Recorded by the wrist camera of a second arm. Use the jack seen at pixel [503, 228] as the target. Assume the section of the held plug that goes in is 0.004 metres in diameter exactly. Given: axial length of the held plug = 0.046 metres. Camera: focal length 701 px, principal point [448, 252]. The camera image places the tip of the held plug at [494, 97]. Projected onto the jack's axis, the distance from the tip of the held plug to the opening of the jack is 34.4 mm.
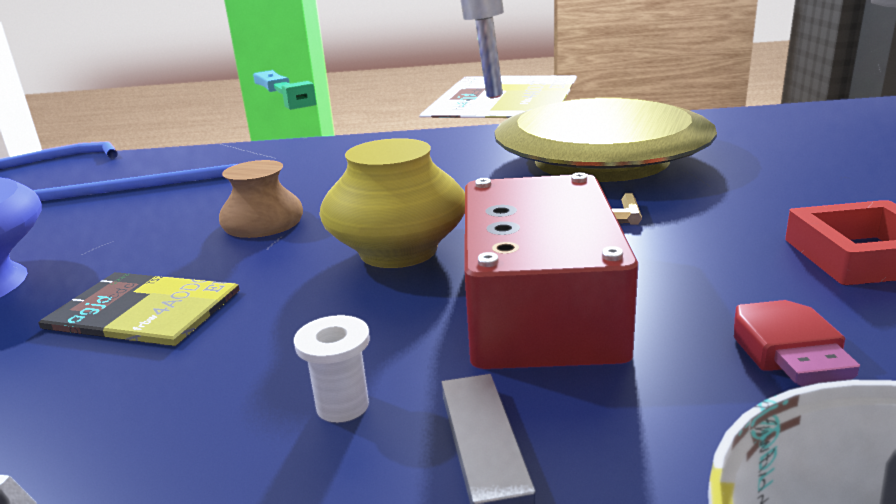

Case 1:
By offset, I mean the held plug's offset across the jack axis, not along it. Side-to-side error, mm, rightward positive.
-1 mm
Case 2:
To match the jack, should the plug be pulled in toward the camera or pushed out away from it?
Pushed out
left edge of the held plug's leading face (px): [488, 98]
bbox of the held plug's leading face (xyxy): [488, 95, 501, 98]
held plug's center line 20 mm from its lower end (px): [482, 6]
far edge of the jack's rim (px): [503, 224]
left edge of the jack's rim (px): [494, 228]
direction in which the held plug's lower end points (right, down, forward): [0.17, 0.89, 0.42]
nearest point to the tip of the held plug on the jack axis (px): [498, 92]
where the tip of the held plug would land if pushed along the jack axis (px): [500, 234]
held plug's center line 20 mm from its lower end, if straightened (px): [491, 4]
